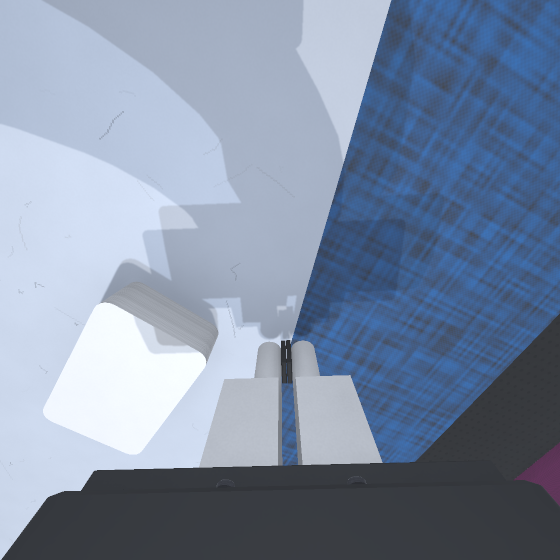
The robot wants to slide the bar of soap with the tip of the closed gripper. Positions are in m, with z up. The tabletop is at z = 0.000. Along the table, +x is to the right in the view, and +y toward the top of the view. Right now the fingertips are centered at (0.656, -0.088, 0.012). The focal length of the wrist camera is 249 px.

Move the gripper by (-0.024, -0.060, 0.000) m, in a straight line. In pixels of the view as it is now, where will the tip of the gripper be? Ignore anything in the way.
(247, 428)

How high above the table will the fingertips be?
0.012 m

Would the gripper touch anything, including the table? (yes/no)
no

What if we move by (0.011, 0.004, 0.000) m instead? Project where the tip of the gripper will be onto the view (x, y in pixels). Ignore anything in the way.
(306, 343)
